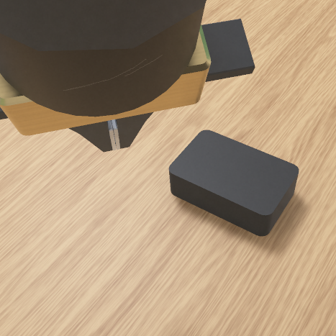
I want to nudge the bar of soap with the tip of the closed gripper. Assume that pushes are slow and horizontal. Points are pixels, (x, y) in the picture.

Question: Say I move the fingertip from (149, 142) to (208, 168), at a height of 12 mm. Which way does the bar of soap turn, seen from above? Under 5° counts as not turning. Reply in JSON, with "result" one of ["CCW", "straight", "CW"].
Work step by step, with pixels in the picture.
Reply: In the picture, it goes mostly right.
The center of mass is at (232, 180).
The push's line passes through the center of mass.
Pushing right, through the center of mass, slides it with almost no turn.
Answer: {"result": "straight"}
